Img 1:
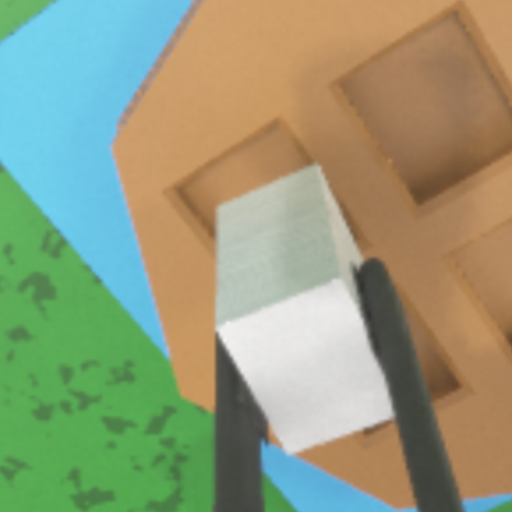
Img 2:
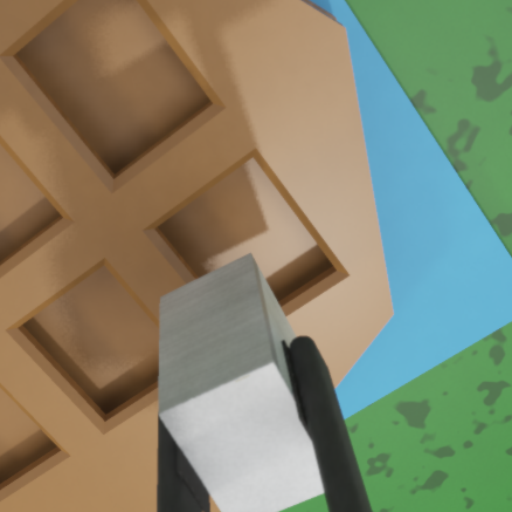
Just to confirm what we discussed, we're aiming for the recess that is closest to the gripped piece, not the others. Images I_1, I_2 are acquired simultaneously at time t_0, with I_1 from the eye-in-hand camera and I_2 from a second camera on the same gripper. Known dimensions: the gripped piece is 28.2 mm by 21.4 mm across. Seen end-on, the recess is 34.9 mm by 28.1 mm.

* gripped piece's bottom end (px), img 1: [295, 242]
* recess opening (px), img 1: [268, 219]
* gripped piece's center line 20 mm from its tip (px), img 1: [302, 291]
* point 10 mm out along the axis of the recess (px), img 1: [270, 239]
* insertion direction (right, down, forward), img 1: [0.04, -0.48, 0.88]
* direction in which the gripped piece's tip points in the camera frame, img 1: [0.04, -0.48, 0.88]
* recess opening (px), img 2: [246, 253]
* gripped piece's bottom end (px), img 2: [234, 327]
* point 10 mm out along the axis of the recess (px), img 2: [250, 270]
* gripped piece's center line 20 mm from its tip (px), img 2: [241, 374]
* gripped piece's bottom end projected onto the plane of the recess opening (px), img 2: [228, 280]
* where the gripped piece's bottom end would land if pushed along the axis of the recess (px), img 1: [288, 192]
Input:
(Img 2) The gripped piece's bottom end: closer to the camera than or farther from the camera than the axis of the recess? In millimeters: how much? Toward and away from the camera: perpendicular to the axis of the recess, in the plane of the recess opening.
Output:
6.2 mm farther
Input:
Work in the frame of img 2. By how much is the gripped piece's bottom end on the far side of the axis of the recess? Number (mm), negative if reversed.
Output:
6.2
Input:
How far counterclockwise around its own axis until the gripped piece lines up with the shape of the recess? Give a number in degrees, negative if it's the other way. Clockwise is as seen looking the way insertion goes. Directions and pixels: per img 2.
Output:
9
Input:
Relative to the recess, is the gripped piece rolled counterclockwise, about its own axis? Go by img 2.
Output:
no
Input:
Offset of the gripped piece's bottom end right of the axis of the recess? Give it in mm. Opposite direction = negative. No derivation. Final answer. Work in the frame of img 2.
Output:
-5.2
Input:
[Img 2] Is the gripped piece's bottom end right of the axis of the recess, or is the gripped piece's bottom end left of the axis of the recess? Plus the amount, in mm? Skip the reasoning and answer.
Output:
5.2 mm left
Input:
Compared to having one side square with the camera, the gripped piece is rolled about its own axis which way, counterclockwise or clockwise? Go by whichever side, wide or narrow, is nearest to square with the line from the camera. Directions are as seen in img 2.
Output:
counterclockwise
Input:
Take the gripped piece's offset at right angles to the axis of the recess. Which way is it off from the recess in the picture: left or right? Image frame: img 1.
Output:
Right
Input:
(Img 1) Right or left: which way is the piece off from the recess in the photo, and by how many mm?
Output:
Right, 5.2 mm
